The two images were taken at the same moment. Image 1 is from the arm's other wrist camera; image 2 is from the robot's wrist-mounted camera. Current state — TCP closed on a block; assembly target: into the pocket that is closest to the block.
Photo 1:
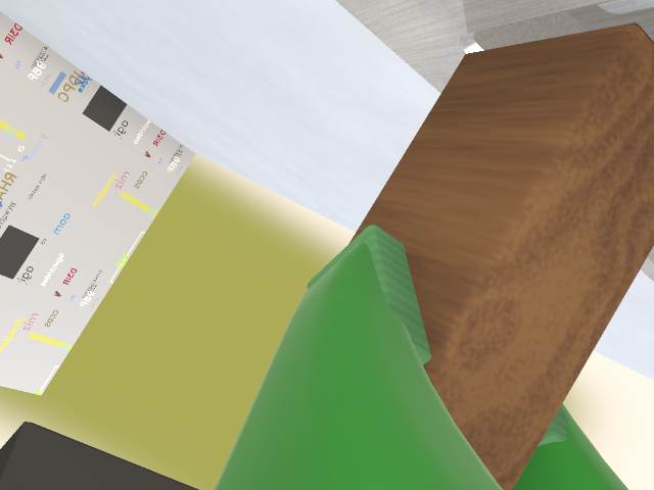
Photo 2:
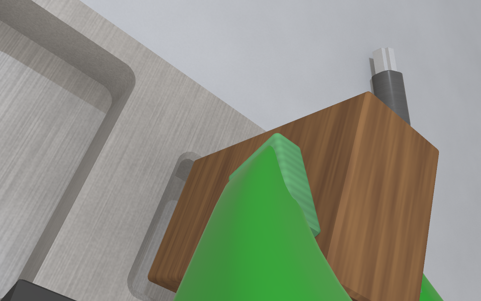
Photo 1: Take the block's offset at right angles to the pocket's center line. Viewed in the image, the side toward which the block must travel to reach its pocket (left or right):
Right

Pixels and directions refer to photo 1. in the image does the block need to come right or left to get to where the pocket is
right

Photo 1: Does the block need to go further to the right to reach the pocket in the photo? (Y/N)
Y

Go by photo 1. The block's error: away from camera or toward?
Away from the camera.

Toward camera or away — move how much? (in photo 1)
0.7 mm toward the camera.
